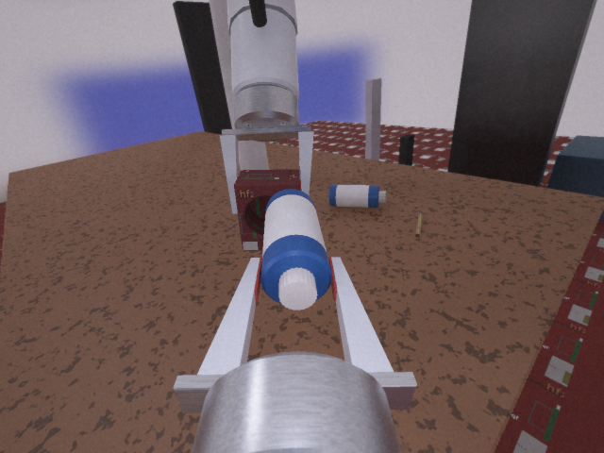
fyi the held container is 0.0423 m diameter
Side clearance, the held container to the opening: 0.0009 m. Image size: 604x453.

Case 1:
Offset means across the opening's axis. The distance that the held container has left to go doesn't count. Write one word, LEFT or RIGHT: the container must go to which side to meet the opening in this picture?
LEFT
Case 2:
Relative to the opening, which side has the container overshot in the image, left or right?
Right
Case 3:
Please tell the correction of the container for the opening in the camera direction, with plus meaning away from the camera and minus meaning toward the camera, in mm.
+25.2 mm
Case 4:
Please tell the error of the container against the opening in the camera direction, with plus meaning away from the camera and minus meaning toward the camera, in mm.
-25.2 mm
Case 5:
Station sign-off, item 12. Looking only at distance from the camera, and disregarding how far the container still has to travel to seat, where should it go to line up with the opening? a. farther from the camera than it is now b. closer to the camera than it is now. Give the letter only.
a
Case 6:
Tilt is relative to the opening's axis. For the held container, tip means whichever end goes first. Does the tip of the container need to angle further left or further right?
Further right
